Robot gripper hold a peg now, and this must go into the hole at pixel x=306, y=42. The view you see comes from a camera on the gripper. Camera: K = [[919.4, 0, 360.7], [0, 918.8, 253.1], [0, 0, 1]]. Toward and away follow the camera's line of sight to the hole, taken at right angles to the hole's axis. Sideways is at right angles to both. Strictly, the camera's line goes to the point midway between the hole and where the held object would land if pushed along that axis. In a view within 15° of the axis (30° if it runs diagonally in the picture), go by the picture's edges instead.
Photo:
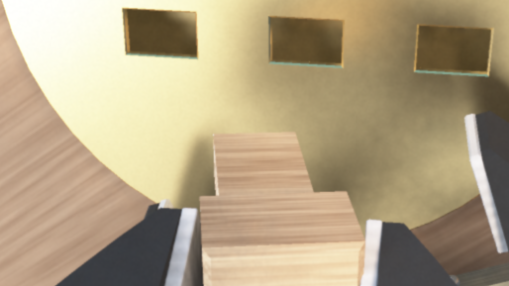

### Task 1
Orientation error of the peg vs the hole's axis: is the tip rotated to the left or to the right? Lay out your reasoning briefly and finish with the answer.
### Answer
Tip at (254, 155)
30 mm back along its center line: (268, 228)
If it were straight, that would be at (223, 224)
The difference has a component of 43.0 px to the right
At about 6.44 px/mm, that's 43.0 / 6.44 = 6.7 mm
Its back end leans asin(6.7 / 30) = 13° that way, so its tip points to the left
Answer: left

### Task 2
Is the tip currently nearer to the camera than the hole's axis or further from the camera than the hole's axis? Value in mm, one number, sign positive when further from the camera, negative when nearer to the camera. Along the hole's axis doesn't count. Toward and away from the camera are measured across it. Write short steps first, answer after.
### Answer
Tip at (254, 155), hole at (306, 42)
Gap along the axis ≈ 42.5 mm
Pushed straight in, it lands at (285, 88)
Its miss has a component of 50.9 px further from the camera
Scale that way ≈ 4.32 px/mm
Offset = 50.9 / 4.32 = 11.8 mm
Answer: 11.8

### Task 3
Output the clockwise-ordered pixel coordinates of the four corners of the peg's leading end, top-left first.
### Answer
(213, 133), (295, 132), (294, 177), (214, 179)

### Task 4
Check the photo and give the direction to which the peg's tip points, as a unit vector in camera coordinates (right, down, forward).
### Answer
[-0.17, -0.47, 0.86]

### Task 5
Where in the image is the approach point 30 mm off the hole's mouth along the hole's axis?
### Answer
(288, 80)

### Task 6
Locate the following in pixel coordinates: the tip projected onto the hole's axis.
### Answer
(278, 100)
